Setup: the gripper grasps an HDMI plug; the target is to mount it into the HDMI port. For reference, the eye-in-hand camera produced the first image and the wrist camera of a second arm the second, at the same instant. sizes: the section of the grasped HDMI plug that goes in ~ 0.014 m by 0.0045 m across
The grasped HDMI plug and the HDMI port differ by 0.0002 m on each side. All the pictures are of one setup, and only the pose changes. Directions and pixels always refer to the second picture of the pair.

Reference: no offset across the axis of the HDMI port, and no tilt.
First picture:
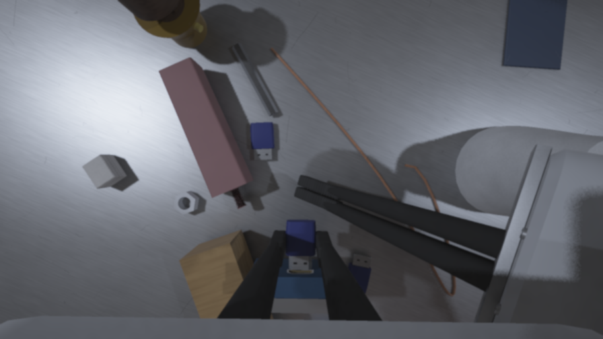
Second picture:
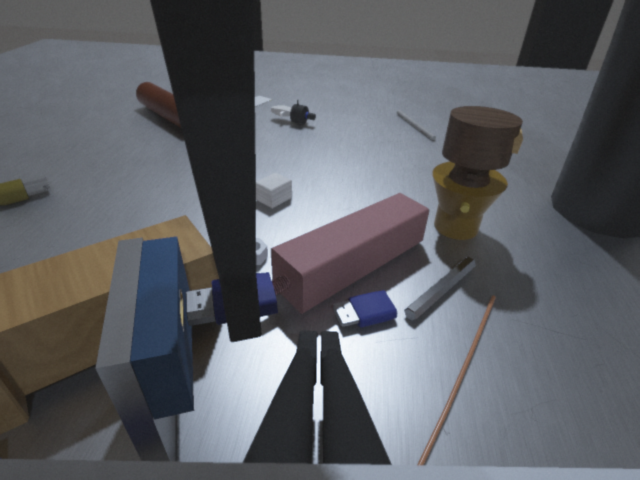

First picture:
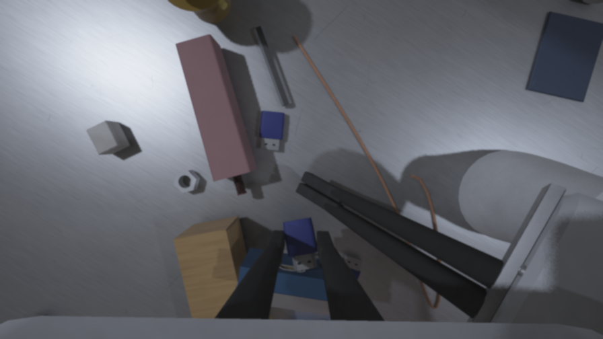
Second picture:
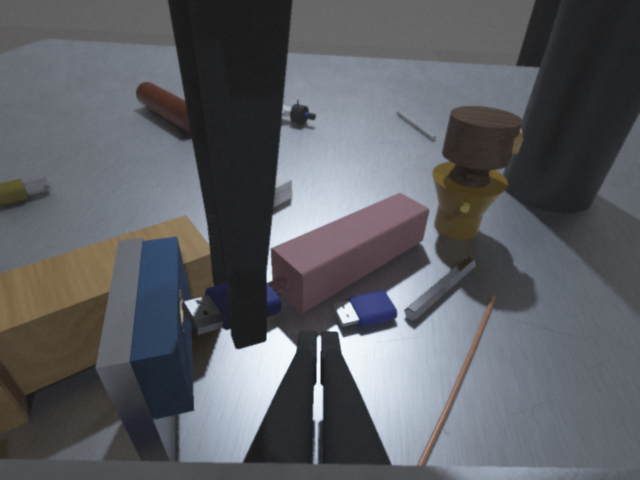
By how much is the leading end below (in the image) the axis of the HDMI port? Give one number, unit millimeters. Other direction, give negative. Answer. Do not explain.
3.3
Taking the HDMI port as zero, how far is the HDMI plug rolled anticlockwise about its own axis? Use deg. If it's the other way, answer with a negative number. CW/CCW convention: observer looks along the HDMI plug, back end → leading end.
-3.0
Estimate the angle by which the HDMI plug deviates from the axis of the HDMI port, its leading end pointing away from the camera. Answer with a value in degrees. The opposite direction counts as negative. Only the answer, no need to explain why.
-22.2
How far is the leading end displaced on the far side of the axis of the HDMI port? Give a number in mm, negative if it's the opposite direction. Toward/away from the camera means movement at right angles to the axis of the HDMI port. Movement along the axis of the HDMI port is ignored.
-8.2
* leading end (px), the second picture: (188, 316)
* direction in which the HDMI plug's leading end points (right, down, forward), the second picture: [-0.80, 0.17, -0.58]

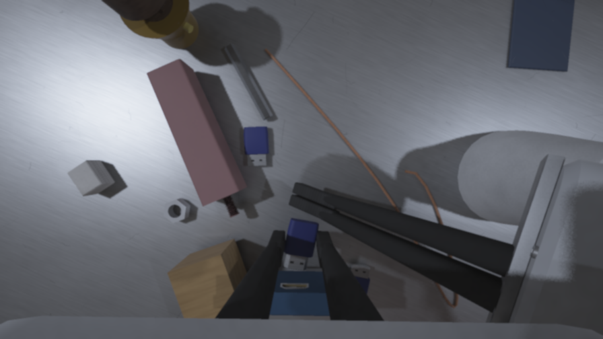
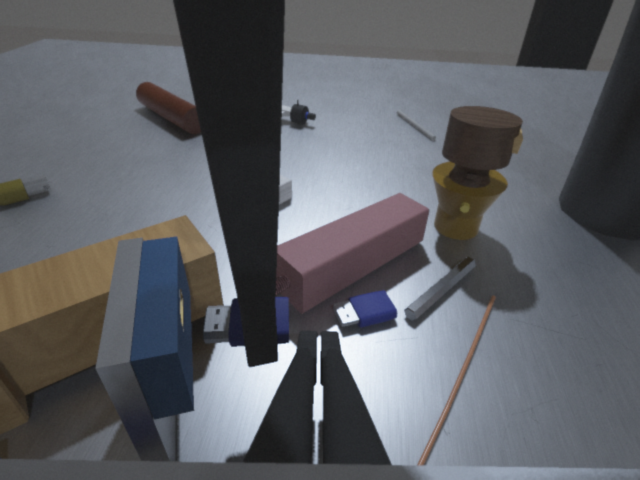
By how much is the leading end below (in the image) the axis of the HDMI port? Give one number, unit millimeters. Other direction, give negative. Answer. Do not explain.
6.8
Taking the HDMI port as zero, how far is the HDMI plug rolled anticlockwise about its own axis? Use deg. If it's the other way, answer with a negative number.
9.3
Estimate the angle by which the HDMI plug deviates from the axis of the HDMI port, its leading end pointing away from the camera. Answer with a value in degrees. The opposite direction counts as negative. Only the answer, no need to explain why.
7.9
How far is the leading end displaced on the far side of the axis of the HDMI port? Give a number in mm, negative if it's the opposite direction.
7.2
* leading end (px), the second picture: (205, 322)
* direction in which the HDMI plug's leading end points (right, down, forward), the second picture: [-1.00, 0.03, -0.07]

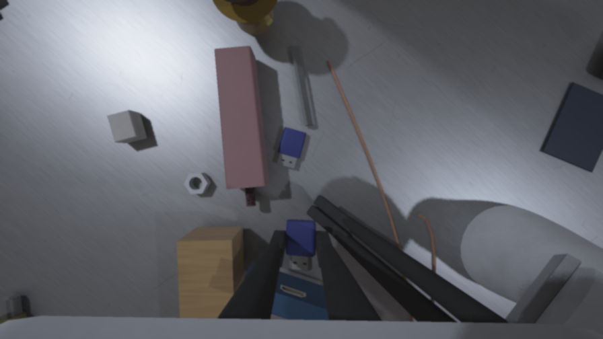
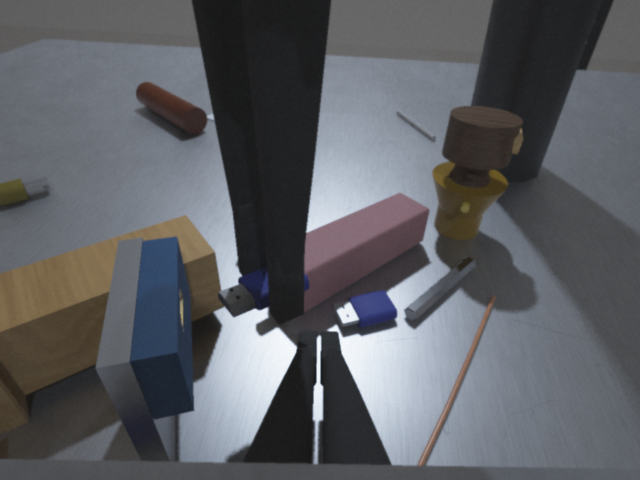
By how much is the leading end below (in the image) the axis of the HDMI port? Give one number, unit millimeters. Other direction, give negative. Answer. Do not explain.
1.1
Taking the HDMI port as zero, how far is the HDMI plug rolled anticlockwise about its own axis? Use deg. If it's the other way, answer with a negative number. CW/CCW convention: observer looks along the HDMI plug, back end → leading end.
-12.0
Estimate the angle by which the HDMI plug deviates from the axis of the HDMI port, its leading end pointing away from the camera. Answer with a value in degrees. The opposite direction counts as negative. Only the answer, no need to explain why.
-13.7
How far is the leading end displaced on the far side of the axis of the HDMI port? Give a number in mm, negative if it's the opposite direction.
1.3
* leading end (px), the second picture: (224, 303)
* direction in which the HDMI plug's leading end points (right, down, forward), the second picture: [-0.84, 0.31, -0.46]

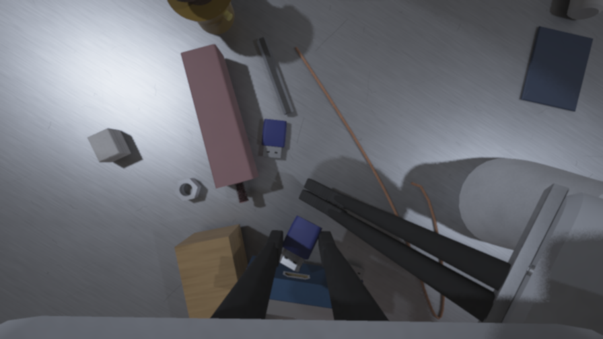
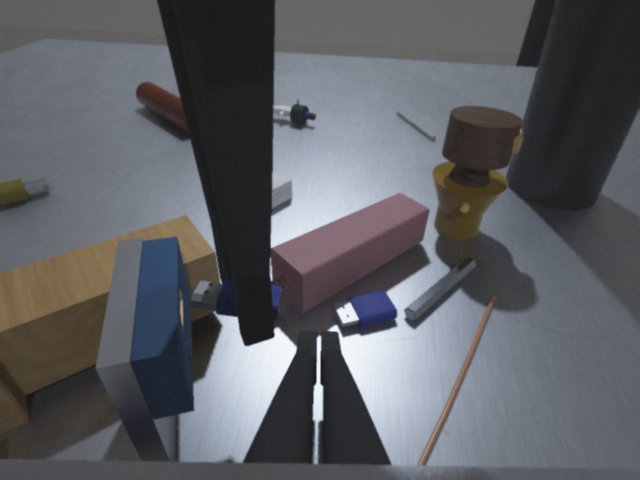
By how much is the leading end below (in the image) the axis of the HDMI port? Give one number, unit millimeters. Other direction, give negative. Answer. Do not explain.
-4.4
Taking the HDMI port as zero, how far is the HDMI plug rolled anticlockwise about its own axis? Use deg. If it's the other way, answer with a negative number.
-17.2
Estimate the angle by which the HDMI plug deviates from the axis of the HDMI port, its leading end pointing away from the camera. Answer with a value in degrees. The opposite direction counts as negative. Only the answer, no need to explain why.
7.5
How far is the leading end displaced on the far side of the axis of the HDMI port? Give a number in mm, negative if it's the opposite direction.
4.1
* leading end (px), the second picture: (195, 292)
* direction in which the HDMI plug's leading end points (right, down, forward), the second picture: [-0.99, -0.14, -0.06]

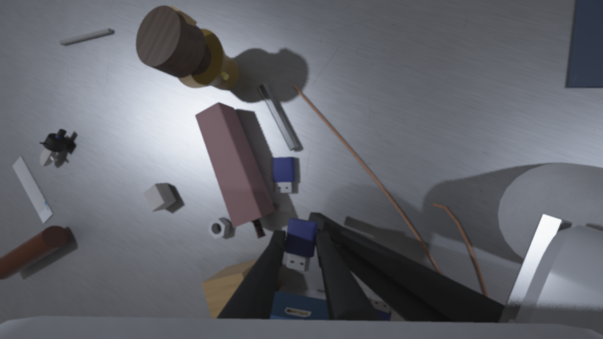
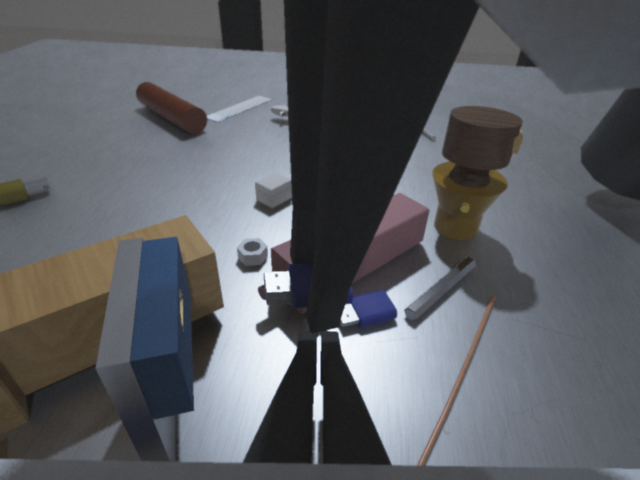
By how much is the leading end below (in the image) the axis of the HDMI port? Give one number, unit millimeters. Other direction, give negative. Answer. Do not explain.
-2.3
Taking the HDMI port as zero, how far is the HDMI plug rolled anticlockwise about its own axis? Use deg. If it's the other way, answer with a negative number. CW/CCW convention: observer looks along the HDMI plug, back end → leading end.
1.2
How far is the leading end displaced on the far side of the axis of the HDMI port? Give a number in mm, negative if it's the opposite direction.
-2.6
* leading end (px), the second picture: (265, 286)
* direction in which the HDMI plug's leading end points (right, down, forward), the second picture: [-0.98, 0.02, -0.21]
